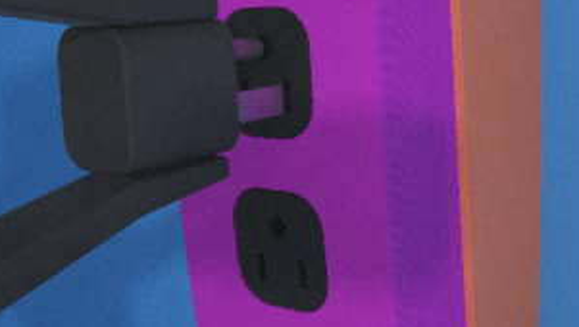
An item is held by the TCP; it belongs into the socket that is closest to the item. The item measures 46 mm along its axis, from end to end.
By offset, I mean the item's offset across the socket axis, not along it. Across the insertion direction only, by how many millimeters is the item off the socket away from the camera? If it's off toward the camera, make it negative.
-1.4 mm
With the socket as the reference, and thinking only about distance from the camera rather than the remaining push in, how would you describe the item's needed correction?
Further from the camera
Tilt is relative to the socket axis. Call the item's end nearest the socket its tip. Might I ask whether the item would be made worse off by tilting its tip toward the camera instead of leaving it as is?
Yes
